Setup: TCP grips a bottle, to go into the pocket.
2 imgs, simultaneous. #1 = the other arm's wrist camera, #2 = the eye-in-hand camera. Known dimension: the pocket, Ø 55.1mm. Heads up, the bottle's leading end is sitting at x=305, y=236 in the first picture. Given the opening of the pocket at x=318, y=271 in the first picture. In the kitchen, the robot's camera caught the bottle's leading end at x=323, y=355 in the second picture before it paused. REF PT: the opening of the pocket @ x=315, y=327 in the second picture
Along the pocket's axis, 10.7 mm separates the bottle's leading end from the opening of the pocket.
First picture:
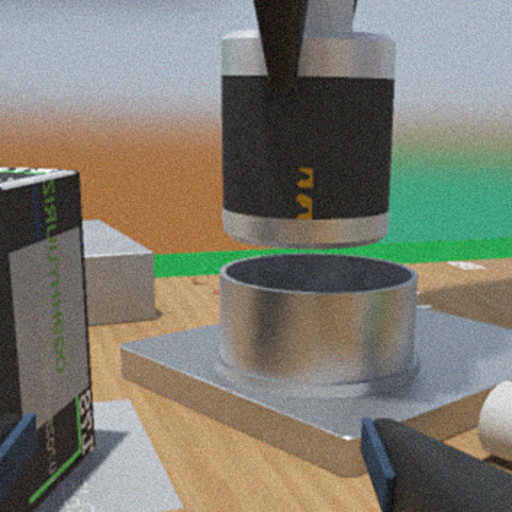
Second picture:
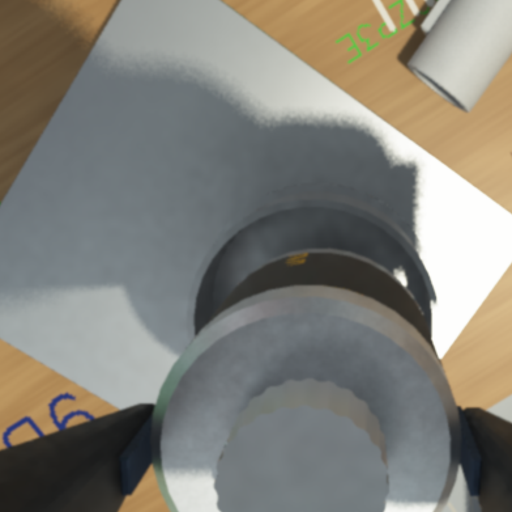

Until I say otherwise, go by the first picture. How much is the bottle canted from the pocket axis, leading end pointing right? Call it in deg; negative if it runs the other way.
0

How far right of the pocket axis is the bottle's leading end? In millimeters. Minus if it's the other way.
-4.1

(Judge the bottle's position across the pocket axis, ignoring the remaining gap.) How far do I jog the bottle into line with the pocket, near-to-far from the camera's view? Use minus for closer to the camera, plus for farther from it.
+1.5 mm

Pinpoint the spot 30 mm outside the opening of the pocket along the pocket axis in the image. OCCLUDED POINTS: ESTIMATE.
x=321, y=168

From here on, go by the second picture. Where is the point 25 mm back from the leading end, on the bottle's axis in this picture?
x=317, y=390

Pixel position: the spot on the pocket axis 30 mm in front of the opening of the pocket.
x=307, y=363

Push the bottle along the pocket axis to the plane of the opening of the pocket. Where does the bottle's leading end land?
x=325, y=342

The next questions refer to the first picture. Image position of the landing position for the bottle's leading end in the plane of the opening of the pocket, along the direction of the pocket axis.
x=304, y=272

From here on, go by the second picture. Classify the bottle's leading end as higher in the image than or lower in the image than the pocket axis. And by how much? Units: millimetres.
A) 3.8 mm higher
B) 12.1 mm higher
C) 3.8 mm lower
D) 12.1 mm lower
C

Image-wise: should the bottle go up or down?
Up
